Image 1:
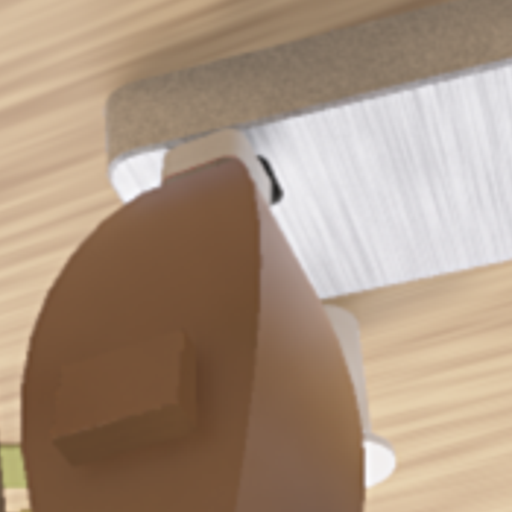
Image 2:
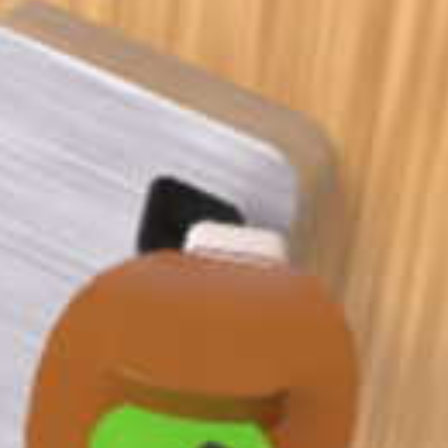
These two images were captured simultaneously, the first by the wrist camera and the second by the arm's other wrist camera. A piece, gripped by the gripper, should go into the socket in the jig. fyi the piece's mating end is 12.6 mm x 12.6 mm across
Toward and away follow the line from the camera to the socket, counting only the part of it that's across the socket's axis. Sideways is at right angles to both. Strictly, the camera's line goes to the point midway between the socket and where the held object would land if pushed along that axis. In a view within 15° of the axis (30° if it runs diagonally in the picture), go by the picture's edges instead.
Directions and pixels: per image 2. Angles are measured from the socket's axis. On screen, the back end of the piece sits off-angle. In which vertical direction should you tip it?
Up
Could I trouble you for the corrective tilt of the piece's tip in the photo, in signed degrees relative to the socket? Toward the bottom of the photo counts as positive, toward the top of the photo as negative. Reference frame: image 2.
+15.9°
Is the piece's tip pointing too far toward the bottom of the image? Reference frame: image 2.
No
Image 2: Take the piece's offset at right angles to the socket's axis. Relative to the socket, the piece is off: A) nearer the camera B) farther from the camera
A
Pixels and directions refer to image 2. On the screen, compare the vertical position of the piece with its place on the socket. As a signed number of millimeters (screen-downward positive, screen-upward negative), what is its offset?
+7 mm
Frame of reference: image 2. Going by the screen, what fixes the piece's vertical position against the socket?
Bring it higher
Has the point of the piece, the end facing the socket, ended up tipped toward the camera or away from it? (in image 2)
Away from it
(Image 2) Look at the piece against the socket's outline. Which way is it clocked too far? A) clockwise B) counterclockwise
B
